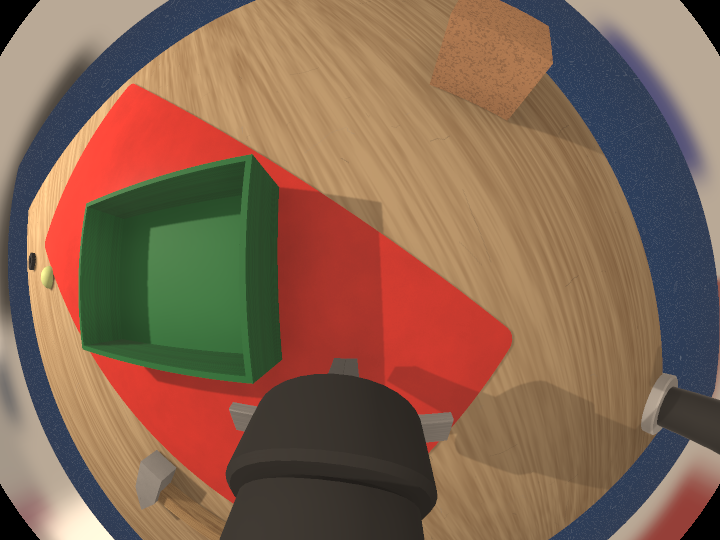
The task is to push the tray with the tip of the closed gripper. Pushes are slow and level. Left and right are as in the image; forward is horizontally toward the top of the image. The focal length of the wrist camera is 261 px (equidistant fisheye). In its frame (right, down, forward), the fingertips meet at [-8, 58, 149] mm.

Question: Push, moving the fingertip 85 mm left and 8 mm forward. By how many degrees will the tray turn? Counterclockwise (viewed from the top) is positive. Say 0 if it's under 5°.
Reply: -11

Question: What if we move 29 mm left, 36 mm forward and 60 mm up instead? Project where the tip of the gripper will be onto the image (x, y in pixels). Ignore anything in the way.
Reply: [258, 315]

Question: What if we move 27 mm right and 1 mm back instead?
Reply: [390, 367]
